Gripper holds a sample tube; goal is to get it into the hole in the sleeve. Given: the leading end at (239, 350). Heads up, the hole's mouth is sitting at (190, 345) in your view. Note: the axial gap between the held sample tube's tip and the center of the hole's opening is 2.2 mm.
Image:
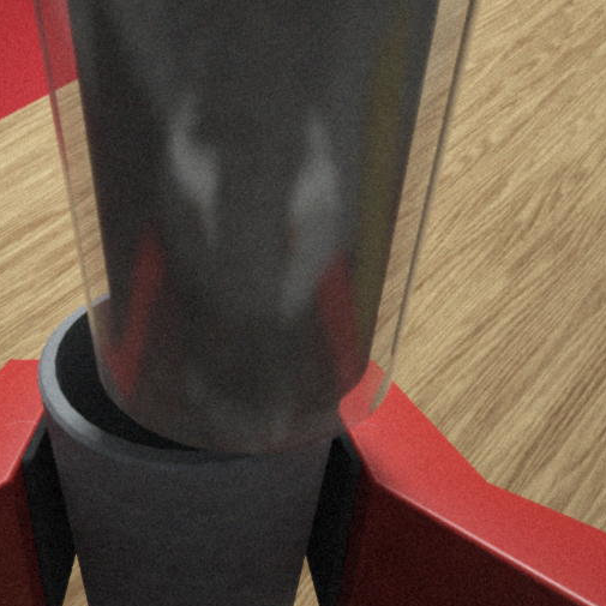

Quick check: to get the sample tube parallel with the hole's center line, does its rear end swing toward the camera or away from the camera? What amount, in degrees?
Toward, 1°
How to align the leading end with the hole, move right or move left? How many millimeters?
Left, 4.6 mm
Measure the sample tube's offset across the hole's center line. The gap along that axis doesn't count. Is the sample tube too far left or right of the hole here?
right
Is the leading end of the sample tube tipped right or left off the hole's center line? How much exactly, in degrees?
Right, 2°
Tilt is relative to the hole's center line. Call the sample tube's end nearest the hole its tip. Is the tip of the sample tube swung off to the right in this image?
Yes.
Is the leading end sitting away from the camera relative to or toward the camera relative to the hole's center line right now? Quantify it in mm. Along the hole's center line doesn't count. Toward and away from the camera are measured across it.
Toward, 3.4 mm
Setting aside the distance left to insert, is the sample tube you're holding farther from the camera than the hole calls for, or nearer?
Nearer
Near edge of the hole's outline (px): (179, 450)
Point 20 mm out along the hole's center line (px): (191, 136)
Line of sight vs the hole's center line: 53°
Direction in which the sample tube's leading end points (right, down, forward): [0.04, 0.86, 0.51]
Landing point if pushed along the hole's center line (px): (238, 369)
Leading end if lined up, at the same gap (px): (190, 327)
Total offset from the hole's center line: 5.8 mm
